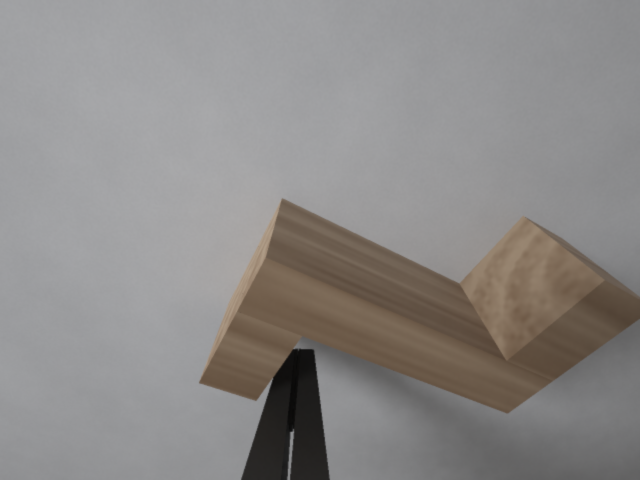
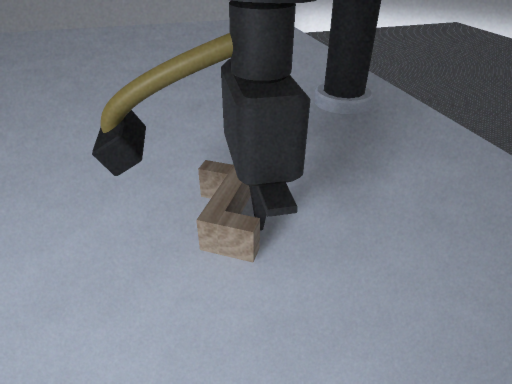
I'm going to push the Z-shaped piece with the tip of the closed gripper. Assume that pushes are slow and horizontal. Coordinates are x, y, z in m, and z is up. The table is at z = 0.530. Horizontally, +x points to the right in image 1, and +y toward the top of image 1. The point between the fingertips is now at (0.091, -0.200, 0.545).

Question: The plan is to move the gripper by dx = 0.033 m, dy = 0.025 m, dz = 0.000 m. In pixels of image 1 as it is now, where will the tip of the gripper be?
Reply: (399, 298)

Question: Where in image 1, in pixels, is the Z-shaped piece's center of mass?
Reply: (394, 305)

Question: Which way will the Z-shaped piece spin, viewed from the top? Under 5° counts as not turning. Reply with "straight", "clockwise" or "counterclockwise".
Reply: straight
